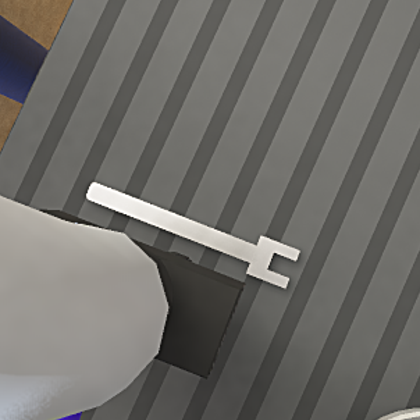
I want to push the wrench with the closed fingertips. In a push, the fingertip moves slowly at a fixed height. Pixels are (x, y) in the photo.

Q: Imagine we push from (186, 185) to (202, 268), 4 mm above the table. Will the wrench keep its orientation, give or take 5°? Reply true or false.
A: false
